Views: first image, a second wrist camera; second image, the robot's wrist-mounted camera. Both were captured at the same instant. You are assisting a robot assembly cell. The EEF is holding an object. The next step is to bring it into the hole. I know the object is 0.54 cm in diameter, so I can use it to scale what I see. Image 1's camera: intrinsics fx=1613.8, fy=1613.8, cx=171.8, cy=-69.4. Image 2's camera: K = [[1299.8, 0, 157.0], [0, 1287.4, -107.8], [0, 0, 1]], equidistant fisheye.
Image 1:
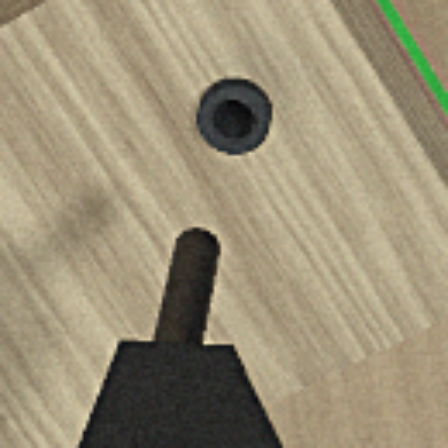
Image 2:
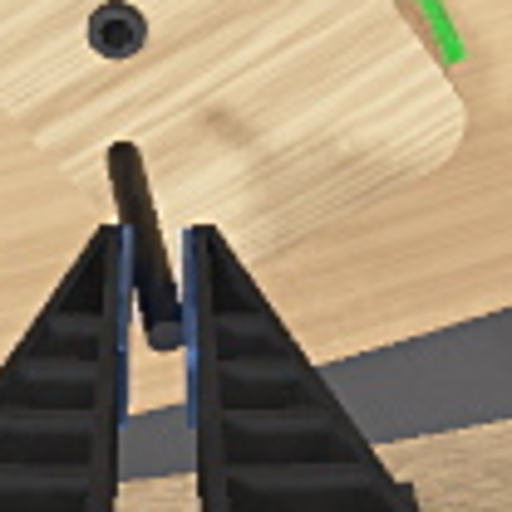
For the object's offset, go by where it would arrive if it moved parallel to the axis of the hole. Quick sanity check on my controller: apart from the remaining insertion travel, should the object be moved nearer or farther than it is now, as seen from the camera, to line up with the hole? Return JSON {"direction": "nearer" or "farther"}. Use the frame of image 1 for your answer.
{"direction": "nearer"}
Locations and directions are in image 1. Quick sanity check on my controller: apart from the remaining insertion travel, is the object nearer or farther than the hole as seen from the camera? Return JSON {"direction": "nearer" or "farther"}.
{"direction": "farther"}
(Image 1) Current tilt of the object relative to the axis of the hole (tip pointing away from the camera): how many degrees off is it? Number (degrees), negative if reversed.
-9
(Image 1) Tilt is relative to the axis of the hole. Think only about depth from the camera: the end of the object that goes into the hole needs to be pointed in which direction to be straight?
Away from the camera
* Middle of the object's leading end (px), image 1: (197, 247)
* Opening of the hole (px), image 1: (233, 121)
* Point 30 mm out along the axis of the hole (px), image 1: (208, 216)
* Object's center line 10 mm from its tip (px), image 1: (186, 300)
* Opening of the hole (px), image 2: (116, 35)
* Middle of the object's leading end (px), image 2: (122, 155)
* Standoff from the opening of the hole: 34.6 mm
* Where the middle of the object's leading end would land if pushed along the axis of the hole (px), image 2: (127, 39)
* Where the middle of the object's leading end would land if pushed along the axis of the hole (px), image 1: (227, 132)
